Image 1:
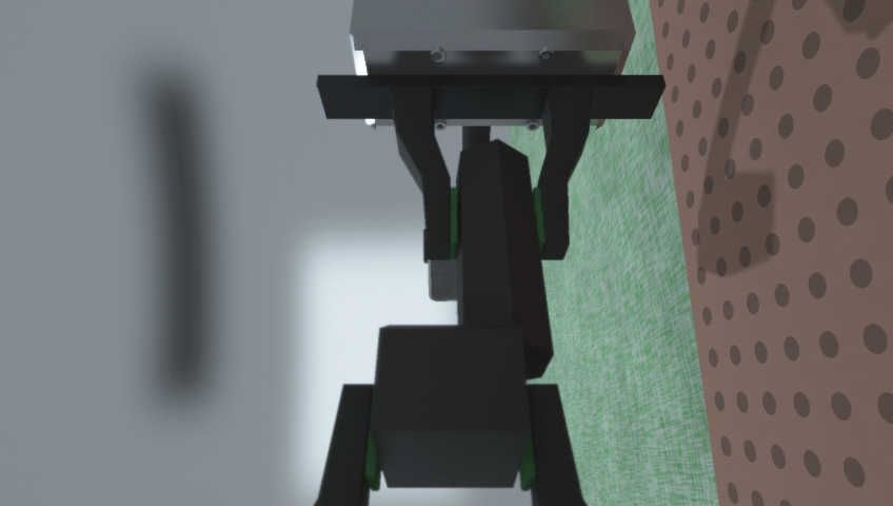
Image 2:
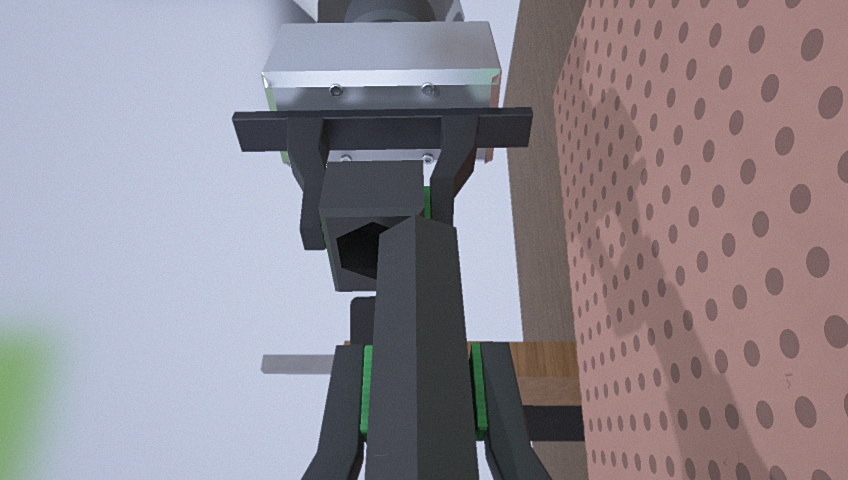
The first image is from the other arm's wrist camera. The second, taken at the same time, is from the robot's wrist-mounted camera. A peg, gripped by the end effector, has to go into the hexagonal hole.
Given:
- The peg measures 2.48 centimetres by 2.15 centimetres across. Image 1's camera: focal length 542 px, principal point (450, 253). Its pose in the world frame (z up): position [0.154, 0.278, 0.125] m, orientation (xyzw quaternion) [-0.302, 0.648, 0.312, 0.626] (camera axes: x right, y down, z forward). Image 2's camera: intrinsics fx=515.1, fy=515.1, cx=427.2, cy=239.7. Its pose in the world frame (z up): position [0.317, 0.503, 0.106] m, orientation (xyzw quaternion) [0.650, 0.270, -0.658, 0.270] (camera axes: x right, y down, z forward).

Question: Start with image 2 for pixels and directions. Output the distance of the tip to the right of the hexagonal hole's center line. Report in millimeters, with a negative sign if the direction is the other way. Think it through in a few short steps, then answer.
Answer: Tip at (420, 246), hexagonal hole at (376, 252)
Gap along the axis ≈ 2.1 mm
Pushed straight in, it lands at (420, 241)
Its miss has a component of 44.0 px right
Scale that way ≈ 3.44 px/mm
Offset = 44.0 / 3.44 = 12.8 mm
Answer: +12.8
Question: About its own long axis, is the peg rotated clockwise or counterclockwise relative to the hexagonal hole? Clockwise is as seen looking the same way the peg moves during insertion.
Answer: counterclockwise
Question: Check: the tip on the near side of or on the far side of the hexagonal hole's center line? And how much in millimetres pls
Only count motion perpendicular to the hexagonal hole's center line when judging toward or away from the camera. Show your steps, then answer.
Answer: Image 2: tip at (420, 246), hexagonal hole at (376, 252)
Image 1: tip at (504, 364), hexagonal hole at (450, 363)
Let g be the gap along the axis, d the offset away from image 2's camera, and s the offset to the right in image 2
s ≈ 12.8 mm
In image 2 it looks -2.6 mm out along the axis: 0.72 g + 0.69 d - 0.04 s = -2.6
In image 1 it looks -0.2 mm out along the axis: 0.89 g + 0.45 d + 0.03 s = -0.2
Solving: g = 1.8 mm, d = -5.0 mm
Answer: near side, 5.0 mm
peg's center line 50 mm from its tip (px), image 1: (494, 212)
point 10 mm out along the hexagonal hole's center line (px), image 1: (450, 326)
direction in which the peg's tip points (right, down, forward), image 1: [0.00, 0.78, -0.62]
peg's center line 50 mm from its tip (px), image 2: (423, 411)
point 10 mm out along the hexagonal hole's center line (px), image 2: (374, 278)
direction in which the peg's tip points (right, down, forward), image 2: [-0.02, -0.71, 0.71]
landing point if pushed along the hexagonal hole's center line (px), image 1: (505, 372)
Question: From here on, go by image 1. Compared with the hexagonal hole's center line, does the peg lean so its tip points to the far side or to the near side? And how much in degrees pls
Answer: 0°
